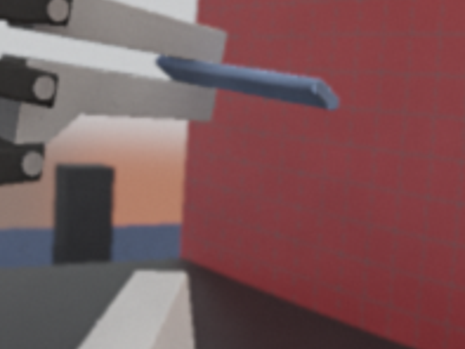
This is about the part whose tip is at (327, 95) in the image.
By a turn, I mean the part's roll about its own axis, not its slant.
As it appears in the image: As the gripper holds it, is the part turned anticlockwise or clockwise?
clockwise
